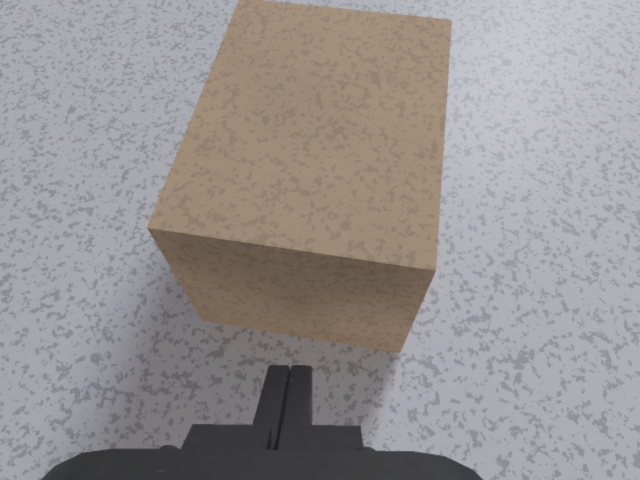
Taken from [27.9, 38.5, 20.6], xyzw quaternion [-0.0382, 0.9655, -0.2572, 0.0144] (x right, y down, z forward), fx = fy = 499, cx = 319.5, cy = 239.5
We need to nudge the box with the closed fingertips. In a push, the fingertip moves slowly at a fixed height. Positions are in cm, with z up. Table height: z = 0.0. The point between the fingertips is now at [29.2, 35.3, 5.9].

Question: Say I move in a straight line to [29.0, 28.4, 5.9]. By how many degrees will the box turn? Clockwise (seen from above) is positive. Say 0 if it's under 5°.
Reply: 0

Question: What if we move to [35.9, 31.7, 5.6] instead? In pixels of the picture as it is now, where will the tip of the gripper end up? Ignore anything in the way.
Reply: [102, 270]

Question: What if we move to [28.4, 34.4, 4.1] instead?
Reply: [320, 379]

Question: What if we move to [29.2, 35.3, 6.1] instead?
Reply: [290, 391]

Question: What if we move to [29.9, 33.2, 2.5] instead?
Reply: [281, 354]
